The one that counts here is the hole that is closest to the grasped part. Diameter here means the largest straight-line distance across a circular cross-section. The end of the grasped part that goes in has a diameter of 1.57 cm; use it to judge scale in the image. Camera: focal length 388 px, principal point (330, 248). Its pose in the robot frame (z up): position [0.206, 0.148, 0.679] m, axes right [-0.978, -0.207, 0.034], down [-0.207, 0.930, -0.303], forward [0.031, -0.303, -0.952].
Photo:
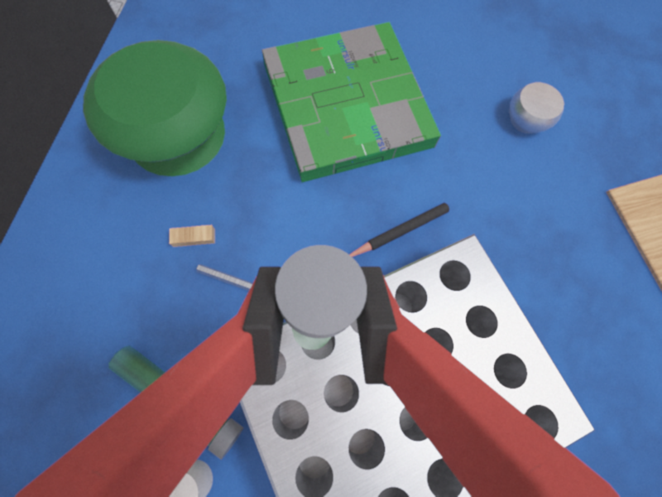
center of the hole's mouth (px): (318, 341)
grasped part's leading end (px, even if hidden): (312, 330)
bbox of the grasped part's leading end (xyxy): [294, 312, 329, 347]
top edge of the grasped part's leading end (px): (312, 312)
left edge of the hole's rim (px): (300, 341)
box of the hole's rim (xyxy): [300, 324, 335, 359]
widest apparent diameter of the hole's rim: 36 px
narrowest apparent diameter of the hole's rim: 35 px
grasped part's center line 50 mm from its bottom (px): (316, 311)
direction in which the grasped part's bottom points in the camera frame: [-0.07, 0.30, 0.95]

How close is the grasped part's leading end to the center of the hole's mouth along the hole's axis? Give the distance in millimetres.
Unclear when looking along the axis: probably 25 to 45 mm. A side view would help.
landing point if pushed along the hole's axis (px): (313, 337)
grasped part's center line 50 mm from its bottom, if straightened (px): (309, 311)

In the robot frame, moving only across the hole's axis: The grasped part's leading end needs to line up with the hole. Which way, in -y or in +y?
+y

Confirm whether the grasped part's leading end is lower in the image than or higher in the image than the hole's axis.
higher

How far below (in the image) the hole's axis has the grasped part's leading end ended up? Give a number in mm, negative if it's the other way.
-1.9

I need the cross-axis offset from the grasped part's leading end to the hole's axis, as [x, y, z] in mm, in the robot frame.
[-3.0, 1.3, 0.0]

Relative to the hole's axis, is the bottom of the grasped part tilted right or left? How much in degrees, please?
left, 2°

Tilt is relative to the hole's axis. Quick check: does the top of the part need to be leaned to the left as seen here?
Yes.

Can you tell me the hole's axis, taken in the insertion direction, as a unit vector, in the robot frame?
[0.00, 0.00, -1.00]
